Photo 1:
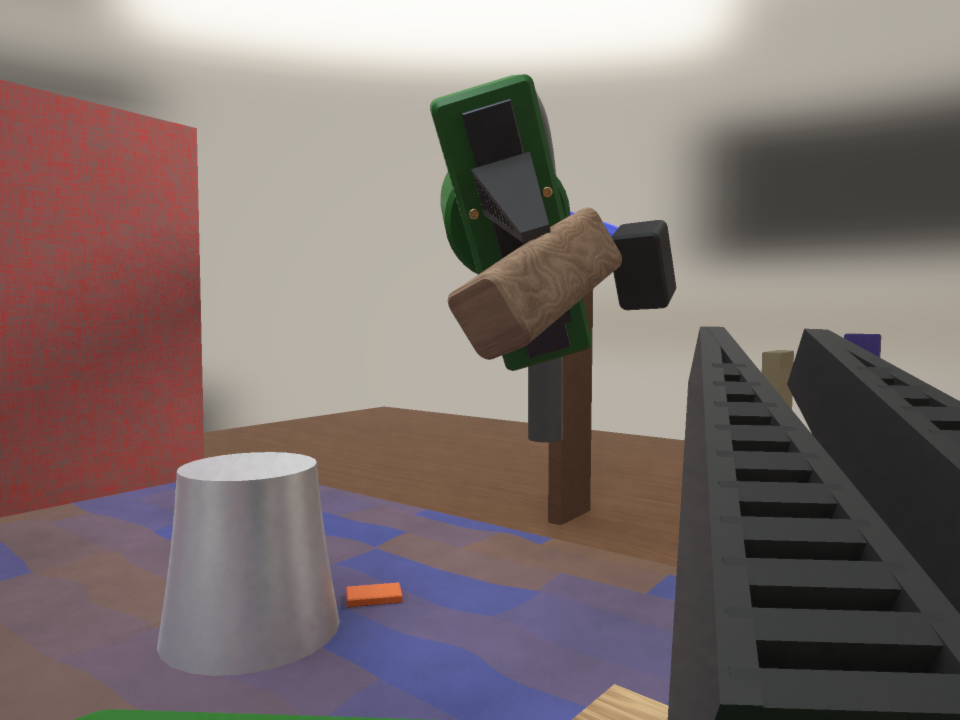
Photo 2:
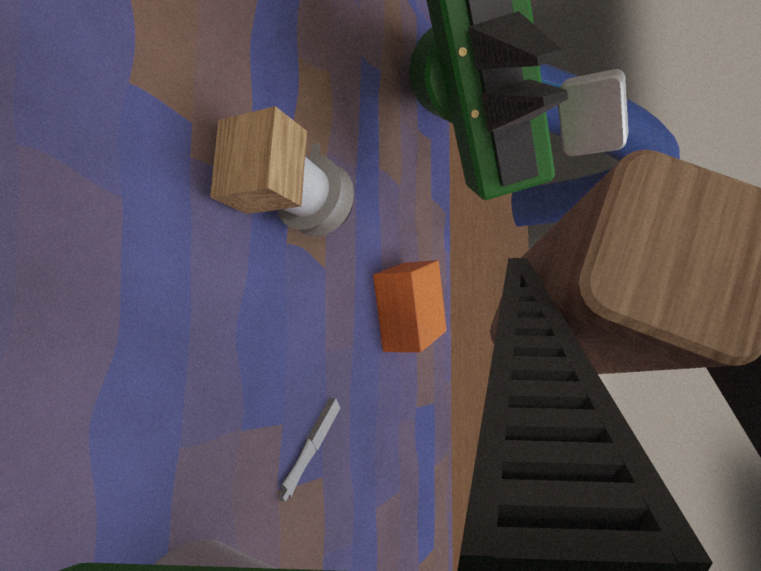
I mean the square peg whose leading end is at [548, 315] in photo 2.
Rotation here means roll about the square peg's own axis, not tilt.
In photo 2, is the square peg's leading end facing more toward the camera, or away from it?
away

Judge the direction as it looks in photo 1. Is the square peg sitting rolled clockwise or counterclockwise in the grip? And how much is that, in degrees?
counterclockwise, 20°

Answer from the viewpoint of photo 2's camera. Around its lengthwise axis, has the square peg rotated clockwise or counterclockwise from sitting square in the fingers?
clockwise
